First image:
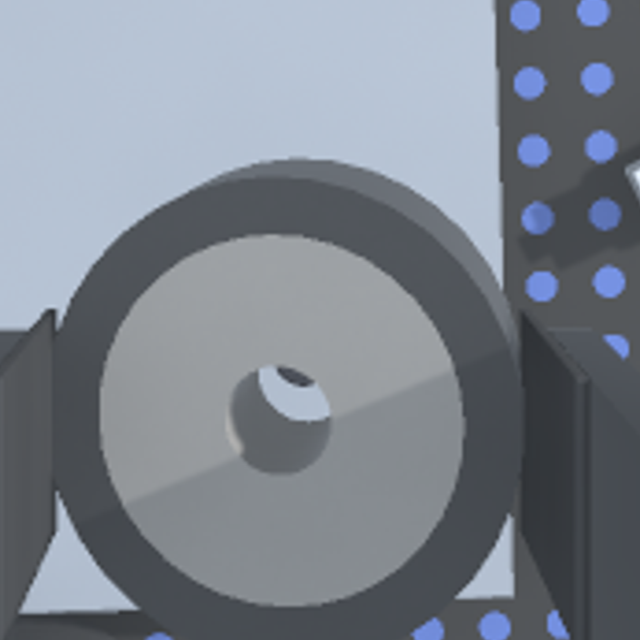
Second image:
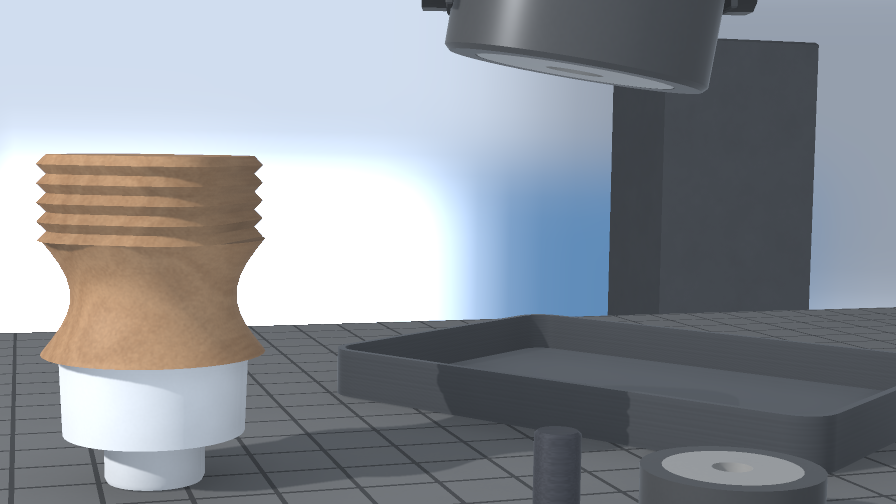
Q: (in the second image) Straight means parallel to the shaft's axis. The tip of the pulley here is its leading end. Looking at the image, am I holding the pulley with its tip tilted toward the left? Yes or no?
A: Yes
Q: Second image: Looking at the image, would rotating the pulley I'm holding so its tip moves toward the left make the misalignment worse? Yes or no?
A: Yes
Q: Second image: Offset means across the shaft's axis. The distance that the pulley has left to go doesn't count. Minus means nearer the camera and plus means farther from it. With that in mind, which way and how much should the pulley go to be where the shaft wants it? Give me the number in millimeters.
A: +13.4 mm
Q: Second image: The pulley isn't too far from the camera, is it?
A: No, it isn't.
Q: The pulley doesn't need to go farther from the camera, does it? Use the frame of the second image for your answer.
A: Yes, it does.
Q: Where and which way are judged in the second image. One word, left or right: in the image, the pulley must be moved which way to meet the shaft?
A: left
